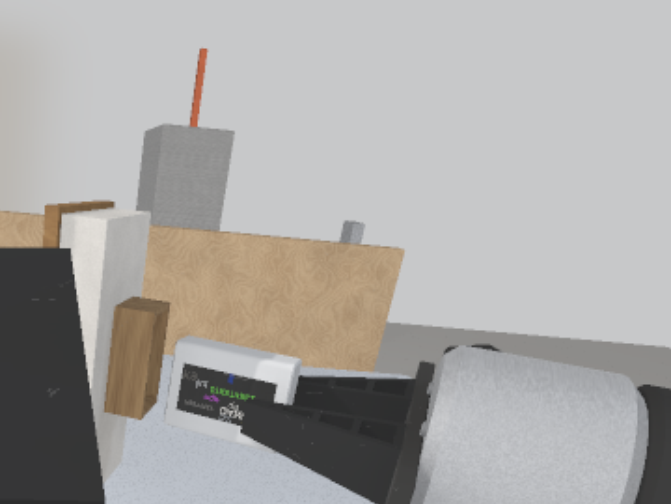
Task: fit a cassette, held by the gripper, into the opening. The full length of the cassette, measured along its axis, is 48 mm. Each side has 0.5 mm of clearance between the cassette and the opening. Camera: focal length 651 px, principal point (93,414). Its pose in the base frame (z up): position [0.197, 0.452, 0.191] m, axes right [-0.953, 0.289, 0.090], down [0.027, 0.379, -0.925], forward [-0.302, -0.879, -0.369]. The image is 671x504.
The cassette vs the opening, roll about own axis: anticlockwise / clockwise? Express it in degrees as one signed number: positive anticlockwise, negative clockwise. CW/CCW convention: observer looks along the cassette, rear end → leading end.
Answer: -3

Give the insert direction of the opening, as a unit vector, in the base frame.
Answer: [0.79, -0.61, 0.00]

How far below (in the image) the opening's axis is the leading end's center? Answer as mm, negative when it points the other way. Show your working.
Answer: Leading end at (175,379), opening at (155,360)
Gap along the axis ≈ 8.4 mm
Pushed straight in, it lands at (156,375)
Its miss has a component of 14.7 px toward the bottom of the picture
Scale that way ≈ 2.37 px/mm
Offset = 14.7 / 2.37 = 6.2 mm
Answer: +6.2

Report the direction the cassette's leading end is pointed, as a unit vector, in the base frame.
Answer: [0.72, -0.70, 0.00]

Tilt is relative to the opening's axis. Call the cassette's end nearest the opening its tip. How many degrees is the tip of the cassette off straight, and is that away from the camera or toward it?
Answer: 6°, away from the camera

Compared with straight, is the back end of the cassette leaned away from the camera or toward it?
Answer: Toward the camera

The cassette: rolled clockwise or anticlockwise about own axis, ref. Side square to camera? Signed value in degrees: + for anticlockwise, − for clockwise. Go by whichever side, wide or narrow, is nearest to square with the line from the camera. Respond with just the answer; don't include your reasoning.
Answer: +16

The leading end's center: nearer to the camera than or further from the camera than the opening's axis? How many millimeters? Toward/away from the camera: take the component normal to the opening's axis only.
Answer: Unclear from this view: somewhere between 6.0 mm nearer and 10.0 mm further. A closer look or another angle would help.

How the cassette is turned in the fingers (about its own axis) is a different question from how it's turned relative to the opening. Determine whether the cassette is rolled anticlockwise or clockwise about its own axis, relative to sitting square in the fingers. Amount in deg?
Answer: Clockwise, 12 degrees

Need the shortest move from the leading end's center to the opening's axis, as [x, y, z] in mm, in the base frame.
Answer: [3.1, 4.0, 8.1]
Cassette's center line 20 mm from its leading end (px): (220,390)
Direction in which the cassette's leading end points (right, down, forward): [-0.88, -0.24, 0.40]
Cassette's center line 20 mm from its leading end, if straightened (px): (222,388)
